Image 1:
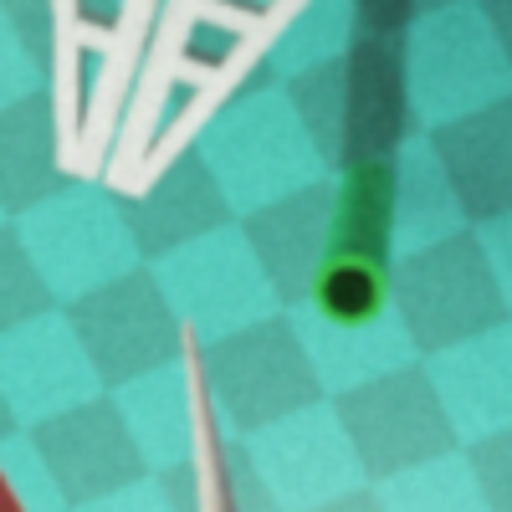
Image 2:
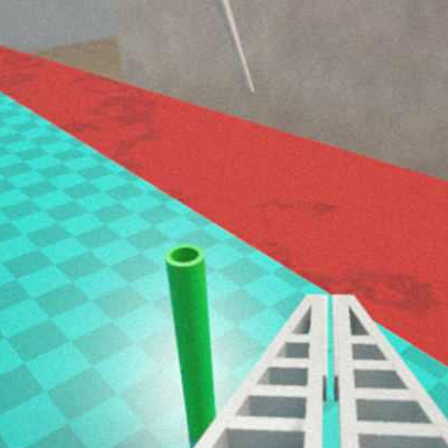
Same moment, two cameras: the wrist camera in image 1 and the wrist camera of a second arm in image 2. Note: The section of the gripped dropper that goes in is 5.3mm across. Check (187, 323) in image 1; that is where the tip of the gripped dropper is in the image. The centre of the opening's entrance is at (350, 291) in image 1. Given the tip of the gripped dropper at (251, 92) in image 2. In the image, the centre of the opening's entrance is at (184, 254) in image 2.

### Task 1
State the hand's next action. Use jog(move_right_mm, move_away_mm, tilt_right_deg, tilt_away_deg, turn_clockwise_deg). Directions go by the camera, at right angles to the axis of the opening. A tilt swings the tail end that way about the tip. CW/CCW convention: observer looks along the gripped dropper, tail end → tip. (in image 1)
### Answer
jog(19.1, 2.0, -21, -22, 0)
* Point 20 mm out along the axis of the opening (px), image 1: (343, 329)
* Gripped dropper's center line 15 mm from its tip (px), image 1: (203, 411)
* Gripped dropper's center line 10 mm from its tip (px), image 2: (235, 45)
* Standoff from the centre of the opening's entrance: 45.2 mm
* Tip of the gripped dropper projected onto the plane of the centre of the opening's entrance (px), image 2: (251, 261)
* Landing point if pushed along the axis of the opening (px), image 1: (231, 237)
